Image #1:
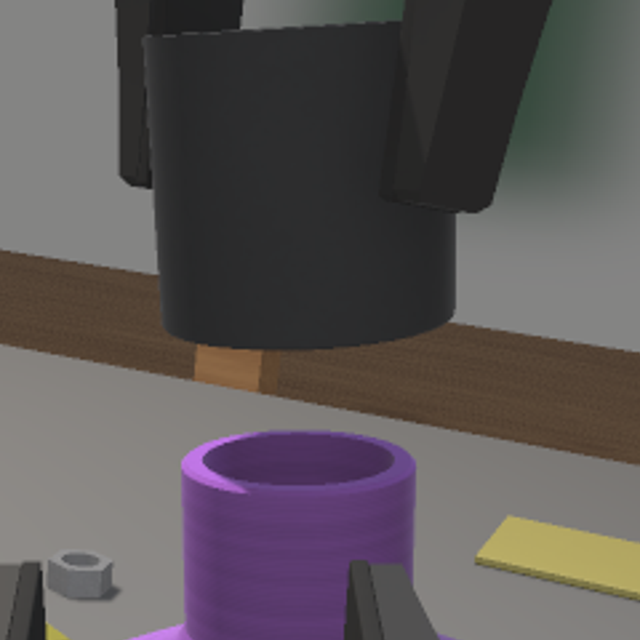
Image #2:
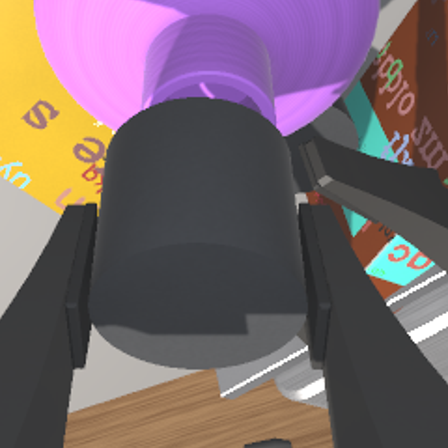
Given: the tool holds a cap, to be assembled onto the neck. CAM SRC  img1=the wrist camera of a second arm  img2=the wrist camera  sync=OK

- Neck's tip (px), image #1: [297, 458]
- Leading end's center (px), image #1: [306, 317]
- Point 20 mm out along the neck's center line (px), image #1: [298, 256]
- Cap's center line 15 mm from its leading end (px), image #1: [302, 162]
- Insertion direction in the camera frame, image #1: [0.03, 0.95, 0.32]
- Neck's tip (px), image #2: [208, 128]
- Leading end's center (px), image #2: [197, 167]
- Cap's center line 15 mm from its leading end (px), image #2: [197, 241]
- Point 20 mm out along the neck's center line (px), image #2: [209, 211]
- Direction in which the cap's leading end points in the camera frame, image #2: [0.01, -0.72, 0.69]
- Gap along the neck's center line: 13.5 mm
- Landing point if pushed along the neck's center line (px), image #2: [197, 113]
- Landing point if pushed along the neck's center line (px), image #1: [305, 448]

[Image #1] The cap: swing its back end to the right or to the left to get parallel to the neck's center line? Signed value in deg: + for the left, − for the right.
-2

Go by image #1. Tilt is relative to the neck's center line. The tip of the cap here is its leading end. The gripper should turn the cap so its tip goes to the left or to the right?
So the tip goes to the left.

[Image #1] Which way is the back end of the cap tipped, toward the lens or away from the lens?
Toward the lens

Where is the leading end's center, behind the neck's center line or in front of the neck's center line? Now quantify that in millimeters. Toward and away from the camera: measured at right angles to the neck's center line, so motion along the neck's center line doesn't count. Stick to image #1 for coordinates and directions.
3.6 mm behind

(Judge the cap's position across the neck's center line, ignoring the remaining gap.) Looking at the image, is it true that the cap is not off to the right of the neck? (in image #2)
Yes
